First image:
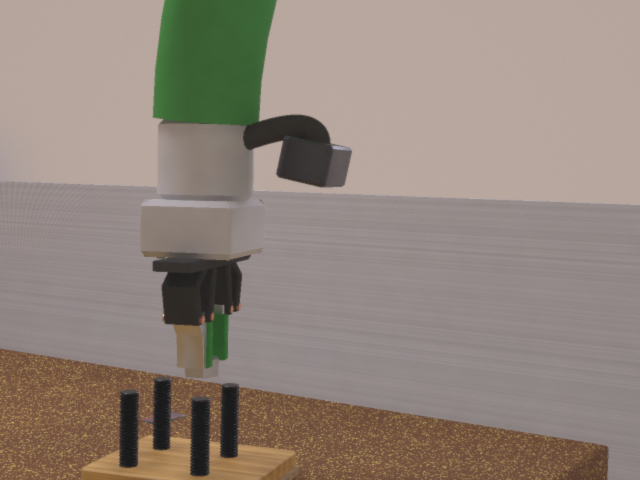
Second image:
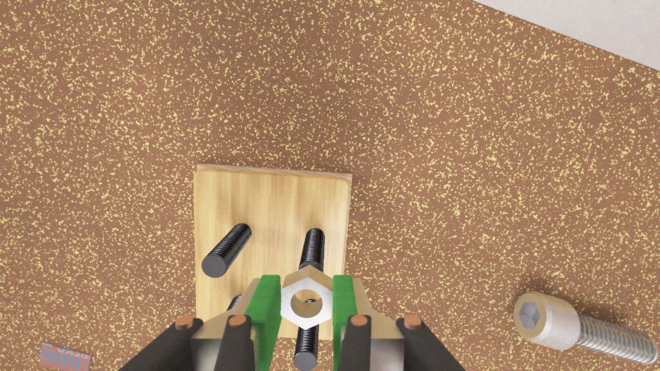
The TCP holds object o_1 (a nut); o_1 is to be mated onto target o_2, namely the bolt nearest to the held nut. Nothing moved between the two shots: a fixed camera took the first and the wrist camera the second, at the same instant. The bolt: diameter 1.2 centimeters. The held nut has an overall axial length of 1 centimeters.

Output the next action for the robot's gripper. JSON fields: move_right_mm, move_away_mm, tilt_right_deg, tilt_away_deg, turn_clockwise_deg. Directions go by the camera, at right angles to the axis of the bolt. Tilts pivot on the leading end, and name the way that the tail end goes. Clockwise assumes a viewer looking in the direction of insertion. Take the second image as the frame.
{"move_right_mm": 0.0, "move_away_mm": 0.0, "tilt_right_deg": 0, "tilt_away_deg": 0, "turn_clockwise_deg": 0}
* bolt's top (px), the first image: (200, 398)
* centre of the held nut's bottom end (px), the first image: (201, 374)
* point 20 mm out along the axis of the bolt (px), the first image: (201, 364)
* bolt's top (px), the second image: (310, 272)
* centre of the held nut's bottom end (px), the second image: (308, 289)
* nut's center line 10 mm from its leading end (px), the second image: (306, 303)
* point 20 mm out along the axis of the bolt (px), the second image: (307, 297)
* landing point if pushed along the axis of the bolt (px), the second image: (310, 272)
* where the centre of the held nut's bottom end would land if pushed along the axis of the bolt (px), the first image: (200, 398)
